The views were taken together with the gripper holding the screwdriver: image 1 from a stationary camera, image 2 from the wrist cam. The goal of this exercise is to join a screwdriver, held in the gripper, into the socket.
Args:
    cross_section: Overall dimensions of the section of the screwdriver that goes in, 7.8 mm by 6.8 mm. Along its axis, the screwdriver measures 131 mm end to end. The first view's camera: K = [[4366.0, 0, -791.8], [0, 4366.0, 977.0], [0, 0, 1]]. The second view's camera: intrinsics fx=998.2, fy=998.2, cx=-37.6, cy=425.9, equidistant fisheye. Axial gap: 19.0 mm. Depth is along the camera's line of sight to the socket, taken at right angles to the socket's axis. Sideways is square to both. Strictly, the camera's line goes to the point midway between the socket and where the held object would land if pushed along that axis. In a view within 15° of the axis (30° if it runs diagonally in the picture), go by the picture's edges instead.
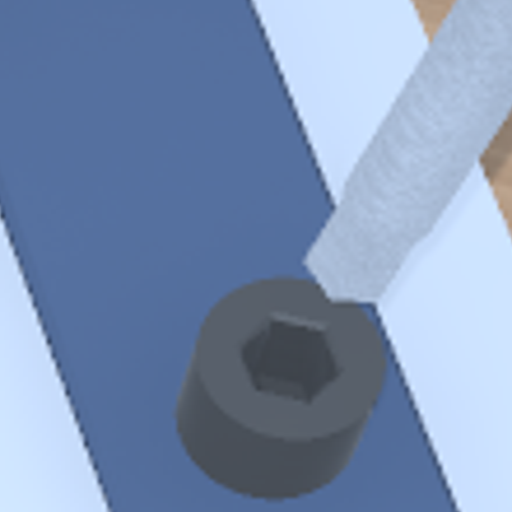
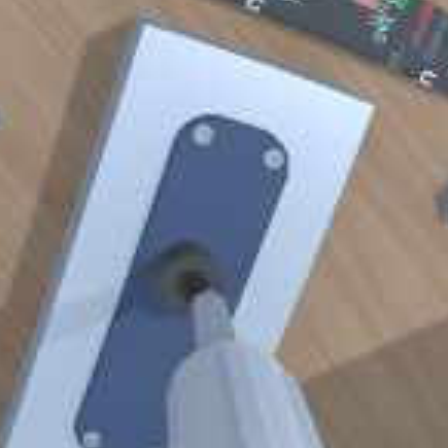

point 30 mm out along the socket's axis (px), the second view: (211, 338)
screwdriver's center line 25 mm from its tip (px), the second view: (217, 343)
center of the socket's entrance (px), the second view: (192, 287)

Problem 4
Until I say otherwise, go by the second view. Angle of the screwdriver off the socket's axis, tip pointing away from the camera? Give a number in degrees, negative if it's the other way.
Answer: 6

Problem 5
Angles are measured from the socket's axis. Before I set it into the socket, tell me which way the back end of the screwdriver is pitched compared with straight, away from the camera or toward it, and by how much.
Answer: Toward the camera by 6°
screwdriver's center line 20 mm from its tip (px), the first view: (433, 135)

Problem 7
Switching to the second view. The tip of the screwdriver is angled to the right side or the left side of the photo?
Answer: It is angled to the right side.

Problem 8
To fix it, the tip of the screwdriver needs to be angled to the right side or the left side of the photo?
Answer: It needs to be angled to the left side.
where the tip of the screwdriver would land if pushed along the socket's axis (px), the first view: (302, 387)
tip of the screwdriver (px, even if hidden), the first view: (348, 267)
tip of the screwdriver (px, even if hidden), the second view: (208, 306)
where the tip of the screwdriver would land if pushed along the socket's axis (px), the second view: (196, 275)
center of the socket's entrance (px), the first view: (290, 357)
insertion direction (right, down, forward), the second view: [0.07, -0.48, 0.87]

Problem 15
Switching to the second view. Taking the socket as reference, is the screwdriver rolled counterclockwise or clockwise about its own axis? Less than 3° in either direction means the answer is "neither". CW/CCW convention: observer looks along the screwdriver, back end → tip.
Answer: counterclockwise

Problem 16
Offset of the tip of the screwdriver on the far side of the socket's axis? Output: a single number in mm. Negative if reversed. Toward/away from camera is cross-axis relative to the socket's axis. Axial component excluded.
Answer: -2.3

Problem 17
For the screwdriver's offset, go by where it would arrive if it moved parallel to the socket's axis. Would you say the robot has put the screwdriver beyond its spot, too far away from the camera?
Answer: No
